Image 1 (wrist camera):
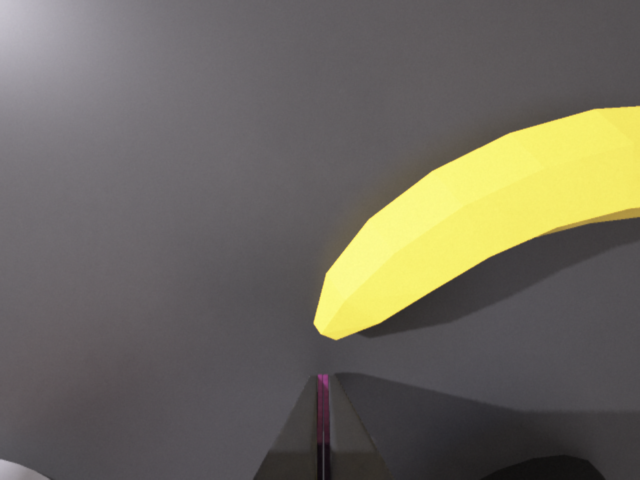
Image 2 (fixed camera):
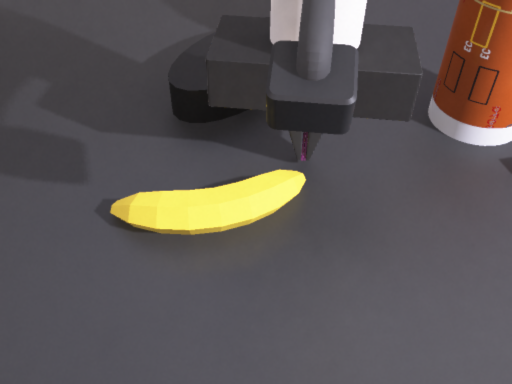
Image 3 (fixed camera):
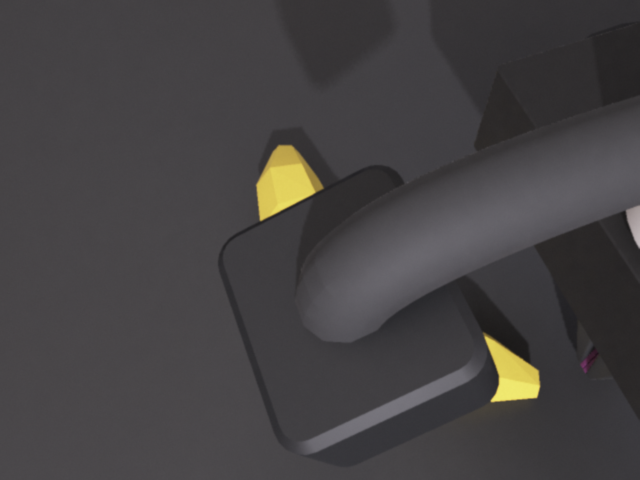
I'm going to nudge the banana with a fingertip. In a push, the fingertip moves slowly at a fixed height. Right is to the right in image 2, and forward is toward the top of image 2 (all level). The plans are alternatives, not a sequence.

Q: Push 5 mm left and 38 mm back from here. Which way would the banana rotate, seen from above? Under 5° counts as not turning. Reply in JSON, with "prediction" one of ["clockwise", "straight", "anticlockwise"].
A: {"prediction": "clockwise"}

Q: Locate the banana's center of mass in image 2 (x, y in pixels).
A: (215, 204)

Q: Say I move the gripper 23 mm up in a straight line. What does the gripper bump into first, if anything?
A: Nothing

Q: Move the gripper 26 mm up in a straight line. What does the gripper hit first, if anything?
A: Nothing
